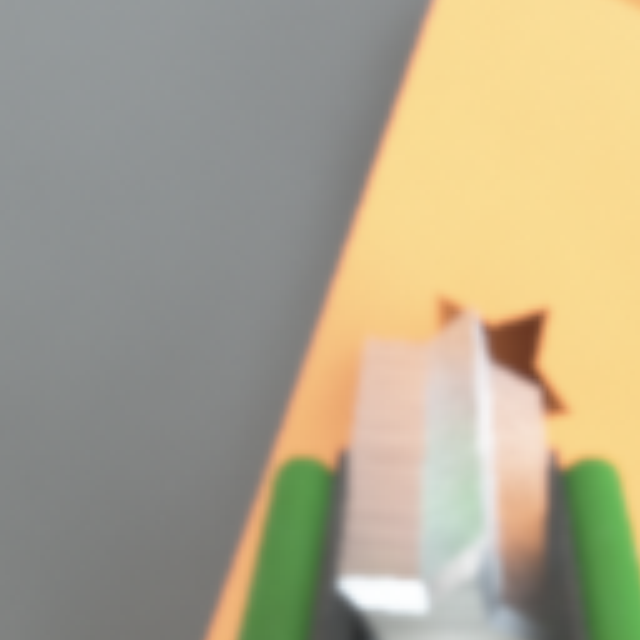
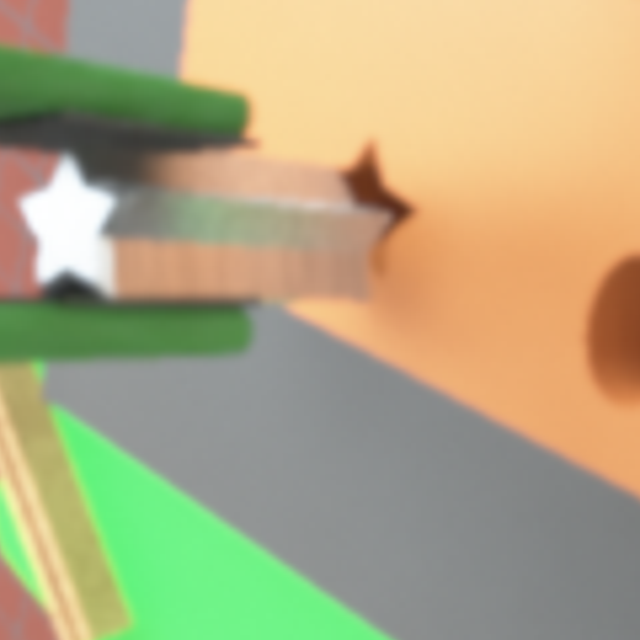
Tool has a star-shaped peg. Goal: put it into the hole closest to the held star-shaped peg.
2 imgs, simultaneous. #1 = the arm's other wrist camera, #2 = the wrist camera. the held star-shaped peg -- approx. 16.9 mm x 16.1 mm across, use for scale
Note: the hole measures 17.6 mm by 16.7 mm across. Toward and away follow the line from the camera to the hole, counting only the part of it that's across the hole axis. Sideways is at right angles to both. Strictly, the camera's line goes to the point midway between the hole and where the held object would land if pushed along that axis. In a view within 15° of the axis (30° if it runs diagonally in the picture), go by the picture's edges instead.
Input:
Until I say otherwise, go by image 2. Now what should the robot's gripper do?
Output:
Tilt the star-shaped peg's tail end 10° toward the bottom of the picture and 8° further from the camera, pivoting on its tip. Roll it 21° clockwise, as seen from its tail end. Shift the star-shaped peg 3.4 mm toward the top of the picture and 0.5 mm nearer to the camera. Then slide it straight in.
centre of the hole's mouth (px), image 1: (486, 375)
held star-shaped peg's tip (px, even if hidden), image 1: (444, 384)
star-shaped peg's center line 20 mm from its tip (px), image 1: (443, 491)
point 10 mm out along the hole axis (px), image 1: (468, 410)
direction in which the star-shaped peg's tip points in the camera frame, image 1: [0.00, -0.58, 0.82]
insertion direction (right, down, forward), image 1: [0.18, -0.47, 0.86]
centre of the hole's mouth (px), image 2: (361, 209)
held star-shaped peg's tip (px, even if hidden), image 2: (341, 242)
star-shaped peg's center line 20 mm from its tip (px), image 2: (224, 234)
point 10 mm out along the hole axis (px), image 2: (302, 220)
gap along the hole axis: 4.0 mm
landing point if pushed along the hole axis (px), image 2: (363, 237)
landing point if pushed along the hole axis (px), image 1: (451, 371)
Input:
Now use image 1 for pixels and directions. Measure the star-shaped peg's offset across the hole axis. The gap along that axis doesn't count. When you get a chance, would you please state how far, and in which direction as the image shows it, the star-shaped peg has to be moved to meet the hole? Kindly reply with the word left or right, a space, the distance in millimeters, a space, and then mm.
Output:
right 3.1 mm
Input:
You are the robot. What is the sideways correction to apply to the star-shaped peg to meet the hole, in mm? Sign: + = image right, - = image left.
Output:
+3.1 mm
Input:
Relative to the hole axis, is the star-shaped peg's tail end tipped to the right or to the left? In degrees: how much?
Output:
right, 12°
